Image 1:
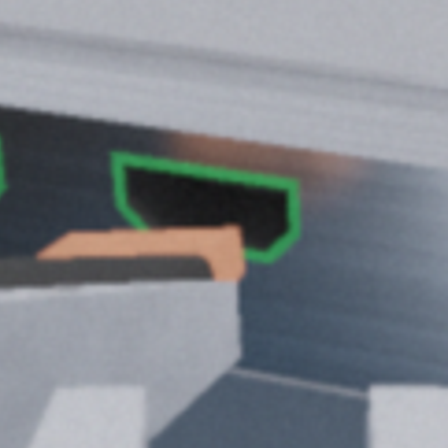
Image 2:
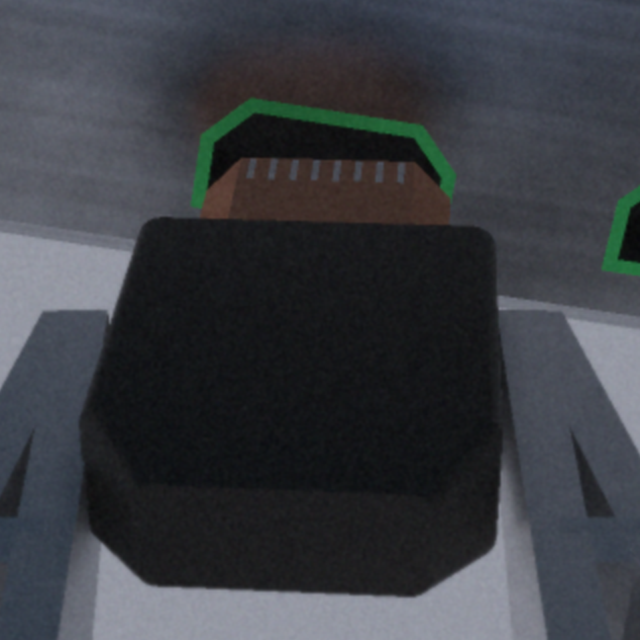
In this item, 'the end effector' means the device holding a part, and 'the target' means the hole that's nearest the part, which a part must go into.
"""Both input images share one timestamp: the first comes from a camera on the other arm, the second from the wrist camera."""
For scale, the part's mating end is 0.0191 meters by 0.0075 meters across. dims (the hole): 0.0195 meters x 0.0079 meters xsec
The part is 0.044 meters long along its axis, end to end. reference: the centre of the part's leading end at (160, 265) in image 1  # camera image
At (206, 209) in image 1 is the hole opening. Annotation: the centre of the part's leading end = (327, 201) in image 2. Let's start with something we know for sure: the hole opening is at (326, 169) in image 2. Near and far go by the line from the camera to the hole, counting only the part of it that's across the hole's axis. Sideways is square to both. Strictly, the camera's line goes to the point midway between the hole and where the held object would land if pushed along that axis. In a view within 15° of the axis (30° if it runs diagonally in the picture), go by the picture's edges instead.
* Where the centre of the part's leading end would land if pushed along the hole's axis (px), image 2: (326, 157)
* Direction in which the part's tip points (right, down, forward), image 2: [0.07, -0.52, 0.85]

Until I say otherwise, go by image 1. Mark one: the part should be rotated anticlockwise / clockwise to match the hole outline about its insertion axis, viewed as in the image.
clockwise

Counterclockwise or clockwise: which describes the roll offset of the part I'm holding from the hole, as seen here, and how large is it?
Counterclockwise, 9.3°.
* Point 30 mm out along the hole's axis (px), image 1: (69, 339)
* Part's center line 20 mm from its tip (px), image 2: (310, 332)

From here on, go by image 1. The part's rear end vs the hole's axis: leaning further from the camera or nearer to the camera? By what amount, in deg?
8.0° nearer

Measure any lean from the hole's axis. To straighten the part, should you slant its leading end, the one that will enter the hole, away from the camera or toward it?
toward

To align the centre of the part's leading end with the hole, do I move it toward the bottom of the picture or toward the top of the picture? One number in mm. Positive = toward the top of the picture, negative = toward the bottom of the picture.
1

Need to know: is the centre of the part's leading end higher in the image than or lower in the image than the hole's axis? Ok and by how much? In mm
1 mm lower
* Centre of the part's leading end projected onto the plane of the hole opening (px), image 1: (209, 218)

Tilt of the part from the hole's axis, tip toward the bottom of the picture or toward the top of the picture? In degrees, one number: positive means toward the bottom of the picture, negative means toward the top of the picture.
3.7

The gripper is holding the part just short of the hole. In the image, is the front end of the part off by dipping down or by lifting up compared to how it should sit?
down

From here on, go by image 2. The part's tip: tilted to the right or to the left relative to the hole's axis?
Right

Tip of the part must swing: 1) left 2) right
1
